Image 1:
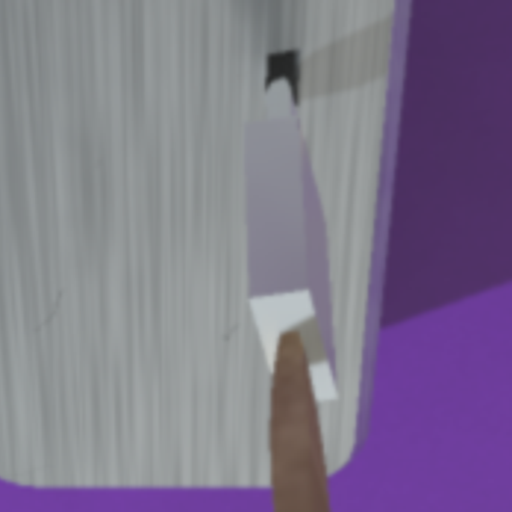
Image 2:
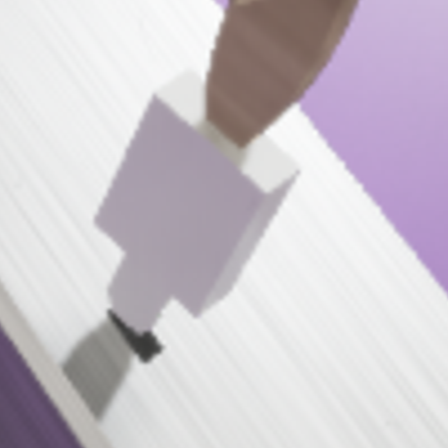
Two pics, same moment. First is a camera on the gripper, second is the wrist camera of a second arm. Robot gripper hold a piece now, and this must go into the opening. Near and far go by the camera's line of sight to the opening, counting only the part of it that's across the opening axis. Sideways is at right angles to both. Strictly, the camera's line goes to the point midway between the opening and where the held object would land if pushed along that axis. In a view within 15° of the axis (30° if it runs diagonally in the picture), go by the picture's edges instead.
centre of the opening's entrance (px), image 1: (282, 77)
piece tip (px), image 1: (281, 92)
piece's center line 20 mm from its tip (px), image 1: (293, 329)
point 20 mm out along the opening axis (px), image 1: (294, 313)
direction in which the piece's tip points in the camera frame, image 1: [0.00, -0.69, 0.72]
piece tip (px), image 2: (128, 318)
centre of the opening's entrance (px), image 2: (137, 332)
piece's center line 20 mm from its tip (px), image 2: (219, 144)
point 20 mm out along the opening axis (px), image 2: (229, 159)
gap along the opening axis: 0 mm
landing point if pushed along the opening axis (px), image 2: (128, 319)
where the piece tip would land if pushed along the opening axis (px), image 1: (281, 91)

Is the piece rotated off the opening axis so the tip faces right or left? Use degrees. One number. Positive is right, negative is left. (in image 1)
0

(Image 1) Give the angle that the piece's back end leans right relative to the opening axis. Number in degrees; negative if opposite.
0

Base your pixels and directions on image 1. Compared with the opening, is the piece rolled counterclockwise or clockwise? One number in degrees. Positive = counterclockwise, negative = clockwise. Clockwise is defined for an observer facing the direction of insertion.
12

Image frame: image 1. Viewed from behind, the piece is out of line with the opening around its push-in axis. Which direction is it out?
Counterclockwise

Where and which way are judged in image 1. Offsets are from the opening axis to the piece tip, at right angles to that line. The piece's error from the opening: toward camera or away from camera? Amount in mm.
Away from camera, 1 mm.

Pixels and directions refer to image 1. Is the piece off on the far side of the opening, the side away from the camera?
Yes

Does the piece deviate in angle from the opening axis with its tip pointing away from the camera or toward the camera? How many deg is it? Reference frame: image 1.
0 degrees
